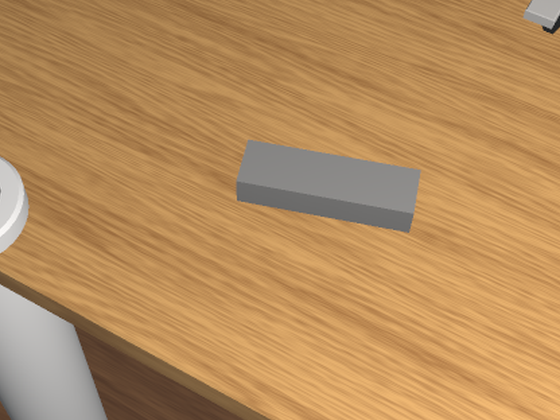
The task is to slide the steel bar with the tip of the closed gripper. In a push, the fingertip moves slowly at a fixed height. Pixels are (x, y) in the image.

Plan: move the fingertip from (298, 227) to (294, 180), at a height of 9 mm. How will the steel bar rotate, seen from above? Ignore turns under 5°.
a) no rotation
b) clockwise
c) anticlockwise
b
